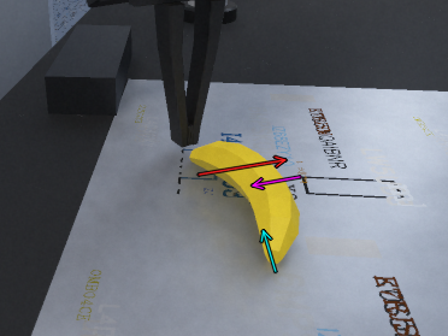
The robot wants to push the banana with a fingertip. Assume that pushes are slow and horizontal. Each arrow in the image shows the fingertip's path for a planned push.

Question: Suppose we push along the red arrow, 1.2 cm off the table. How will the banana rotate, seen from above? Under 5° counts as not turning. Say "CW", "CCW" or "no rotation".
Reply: CW
